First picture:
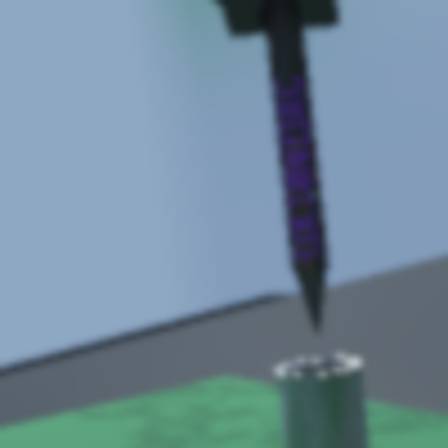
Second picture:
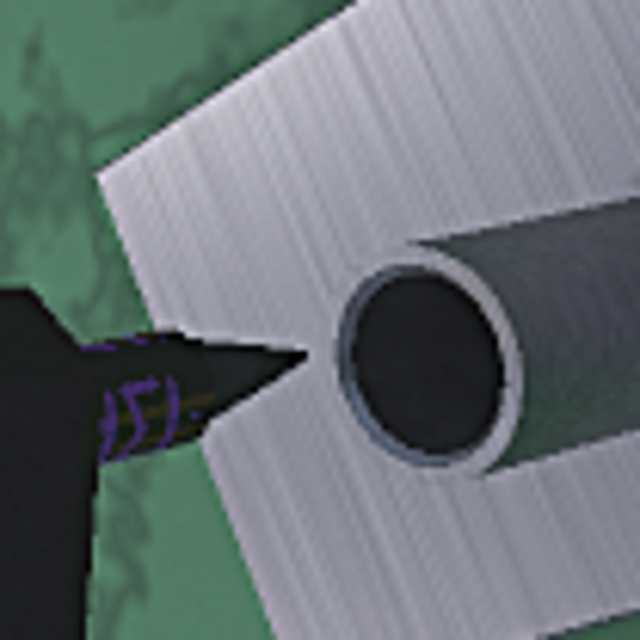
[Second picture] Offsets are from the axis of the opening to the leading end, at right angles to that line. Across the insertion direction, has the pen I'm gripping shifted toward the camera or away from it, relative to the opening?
It has shifted away from the camera.

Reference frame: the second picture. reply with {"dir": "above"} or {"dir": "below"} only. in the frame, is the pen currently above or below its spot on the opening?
{"dir": "above"}
